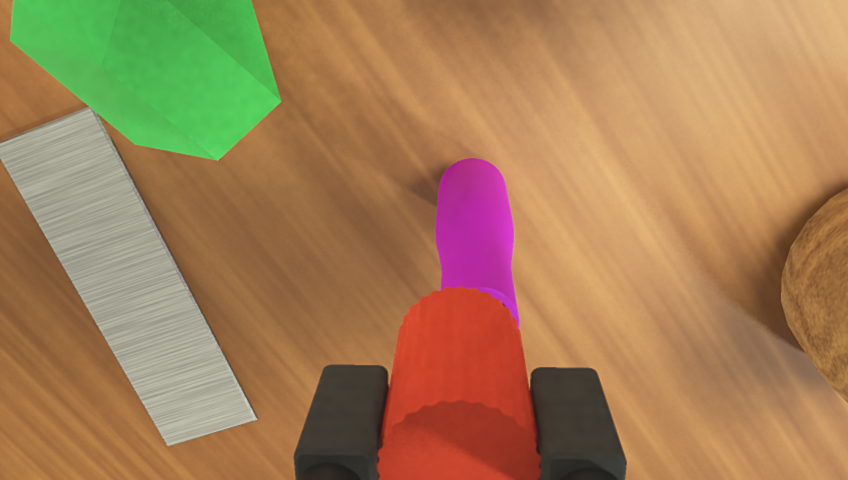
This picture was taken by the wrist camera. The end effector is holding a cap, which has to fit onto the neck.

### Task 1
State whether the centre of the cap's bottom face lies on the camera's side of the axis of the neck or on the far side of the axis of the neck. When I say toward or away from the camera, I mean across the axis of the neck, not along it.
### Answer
camera's side
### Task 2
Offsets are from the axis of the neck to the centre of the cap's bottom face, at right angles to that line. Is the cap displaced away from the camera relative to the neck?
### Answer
No
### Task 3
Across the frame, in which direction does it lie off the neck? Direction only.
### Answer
left
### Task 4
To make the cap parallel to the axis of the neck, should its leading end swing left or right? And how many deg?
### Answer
0 deg
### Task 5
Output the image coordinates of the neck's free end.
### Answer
x=478, y=324
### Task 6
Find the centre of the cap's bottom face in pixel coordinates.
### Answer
x=459, y=342
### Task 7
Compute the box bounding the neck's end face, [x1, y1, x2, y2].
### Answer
[438, 287, 519, 359]
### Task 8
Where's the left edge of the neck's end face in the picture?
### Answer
x=438, y=325
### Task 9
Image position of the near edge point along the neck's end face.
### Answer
x=478, y=287
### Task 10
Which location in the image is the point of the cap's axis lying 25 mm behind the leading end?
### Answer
x=458, y=444
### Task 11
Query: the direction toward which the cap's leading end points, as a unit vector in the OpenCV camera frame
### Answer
[0.04, -0.36, 0.93]
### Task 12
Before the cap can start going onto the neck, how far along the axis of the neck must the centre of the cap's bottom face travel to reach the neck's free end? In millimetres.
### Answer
7.3 mm
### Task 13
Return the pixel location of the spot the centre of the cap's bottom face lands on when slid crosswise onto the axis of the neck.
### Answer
x=480, y=346
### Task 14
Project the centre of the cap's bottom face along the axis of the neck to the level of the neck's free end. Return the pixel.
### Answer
x=459, y=320
